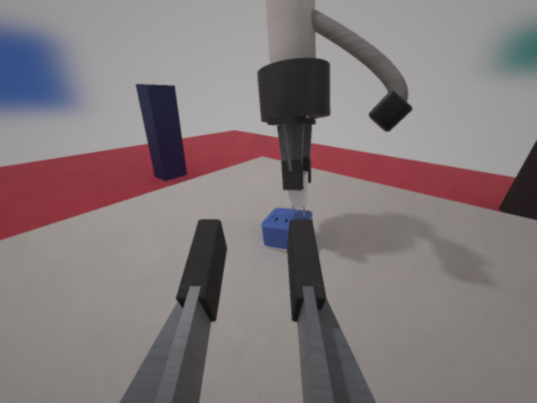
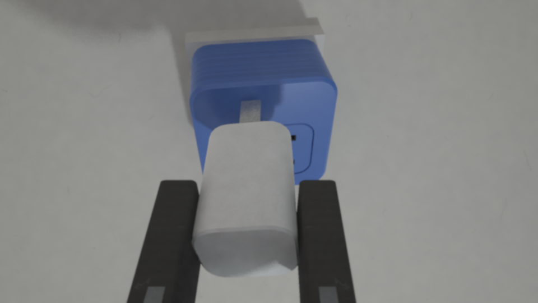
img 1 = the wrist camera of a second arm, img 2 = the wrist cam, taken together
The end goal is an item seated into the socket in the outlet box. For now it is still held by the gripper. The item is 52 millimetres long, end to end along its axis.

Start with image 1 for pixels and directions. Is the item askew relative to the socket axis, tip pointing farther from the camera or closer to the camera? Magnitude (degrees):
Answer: Closer, 7 degrees
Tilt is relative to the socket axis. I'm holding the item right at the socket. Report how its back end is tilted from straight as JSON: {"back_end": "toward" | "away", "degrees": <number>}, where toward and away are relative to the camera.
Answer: {"back_end": "away", "degrees": 7}
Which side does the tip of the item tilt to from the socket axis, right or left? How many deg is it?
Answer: Left, 1 degree
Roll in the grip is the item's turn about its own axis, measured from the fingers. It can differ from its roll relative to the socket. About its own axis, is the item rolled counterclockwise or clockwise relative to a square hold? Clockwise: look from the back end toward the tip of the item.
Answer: Counterclockwise
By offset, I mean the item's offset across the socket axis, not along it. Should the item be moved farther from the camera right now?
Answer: No
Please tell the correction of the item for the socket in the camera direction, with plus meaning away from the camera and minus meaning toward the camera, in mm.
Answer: -4 mm
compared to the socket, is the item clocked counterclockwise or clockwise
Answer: counterclockwise
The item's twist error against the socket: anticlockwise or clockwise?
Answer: The twist error is anticlockwise.
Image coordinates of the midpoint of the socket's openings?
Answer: [281, 219]
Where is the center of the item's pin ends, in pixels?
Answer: [298, 216]
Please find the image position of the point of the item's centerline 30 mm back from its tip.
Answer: [297, 191]
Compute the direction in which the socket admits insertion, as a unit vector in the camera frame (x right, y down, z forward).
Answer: [0.10, 0.91, 0.39]
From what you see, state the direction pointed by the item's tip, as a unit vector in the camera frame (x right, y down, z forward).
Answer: [0.08, 0.96, 0.27]
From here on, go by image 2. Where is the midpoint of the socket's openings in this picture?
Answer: [285, 151]
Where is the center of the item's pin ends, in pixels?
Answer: [253, 116]
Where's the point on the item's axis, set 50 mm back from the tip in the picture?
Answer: [247, 248]
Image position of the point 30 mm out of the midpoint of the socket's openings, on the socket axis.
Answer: [300, 215]
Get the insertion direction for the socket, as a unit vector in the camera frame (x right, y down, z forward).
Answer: [-0.13, -0.68, 0.72]
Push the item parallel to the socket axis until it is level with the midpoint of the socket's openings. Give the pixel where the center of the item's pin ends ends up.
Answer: [253, 115]
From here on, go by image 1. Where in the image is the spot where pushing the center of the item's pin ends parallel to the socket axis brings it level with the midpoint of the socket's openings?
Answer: [298, 216]
